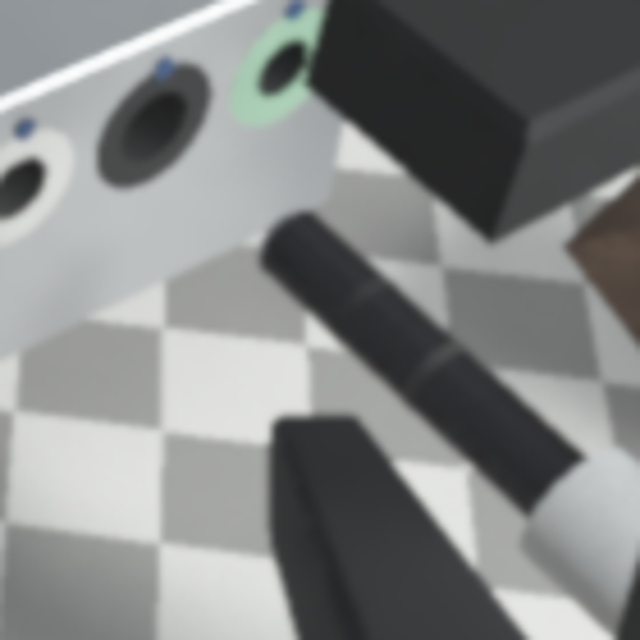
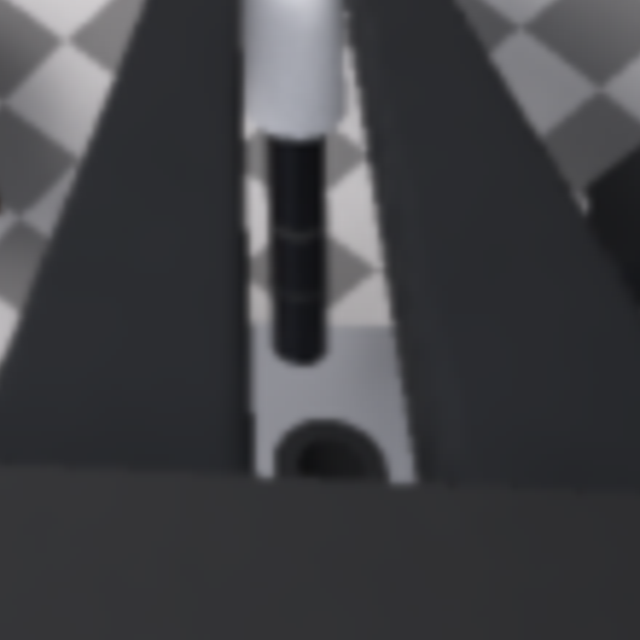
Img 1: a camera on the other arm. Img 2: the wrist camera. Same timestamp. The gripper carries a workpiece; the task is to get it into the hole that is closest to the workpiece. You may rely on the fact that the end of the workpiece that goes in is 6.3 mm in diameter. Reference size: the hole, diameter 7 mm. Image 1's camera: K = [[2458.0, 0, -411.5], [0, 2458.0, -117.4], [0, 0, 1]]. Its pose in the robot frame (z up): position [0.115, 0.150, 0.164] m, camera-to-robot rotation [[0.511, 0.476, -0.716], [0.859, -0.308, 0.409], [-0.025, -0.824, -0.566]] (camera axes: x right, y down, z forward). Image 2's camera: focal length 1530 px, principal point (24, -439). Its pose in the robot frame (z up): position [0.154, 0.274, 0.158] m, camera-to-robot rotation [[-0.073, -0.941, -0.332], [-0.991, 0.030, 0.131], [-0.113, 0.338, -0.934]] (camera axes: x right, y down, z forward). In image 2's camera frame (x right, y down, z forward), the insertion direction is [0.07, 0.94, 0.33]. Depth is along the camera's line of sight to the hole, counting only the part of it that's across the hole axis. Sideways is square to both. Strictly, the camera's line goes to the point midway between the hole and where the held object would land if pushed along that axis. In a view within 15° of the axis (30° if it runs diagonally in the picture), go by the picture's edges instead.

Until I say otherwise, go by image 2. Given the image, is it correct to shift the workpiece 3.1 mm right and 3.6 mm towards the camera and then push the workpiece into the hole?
No. Swing the workpiece's back end 5° towards the camera, pivoting on its tip. Then make that move, and guide it straight in.
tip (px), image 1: (280, 233)
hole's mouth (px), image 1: (153, 126)
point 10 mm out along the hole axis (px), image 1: (239, 195)
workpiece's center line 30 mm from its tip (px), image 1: (572, 502)
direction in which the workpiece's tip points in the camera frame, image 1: [-0.51, -0.55, 0.66]
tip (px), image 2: (300, 351)
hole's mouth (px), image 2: (330, 467)
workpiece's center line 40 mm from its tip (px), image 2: (292, 21)
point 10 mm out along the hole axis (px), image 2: (329, 397)
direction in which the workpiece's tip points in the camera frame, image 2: [0.06, 0.97, 0.25]
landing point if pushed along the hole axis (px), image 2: (301, 436)
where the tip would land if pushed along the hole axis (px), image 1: (175, 148)
